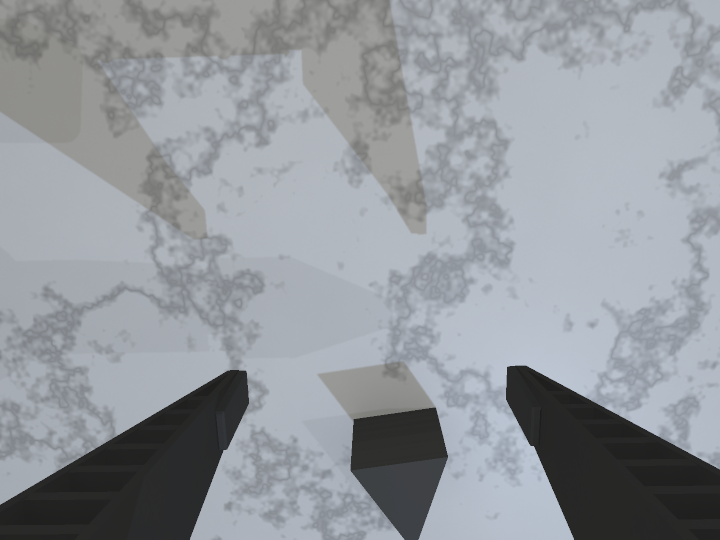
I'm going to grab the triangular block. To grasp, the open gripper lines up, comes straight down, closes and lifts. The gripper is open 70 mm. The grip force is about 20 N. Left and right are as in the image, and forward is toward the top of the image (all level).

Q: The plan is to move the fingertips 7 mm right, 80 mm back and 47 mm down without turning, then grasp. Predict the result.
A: A finger catches its edge, and pushes it aside.
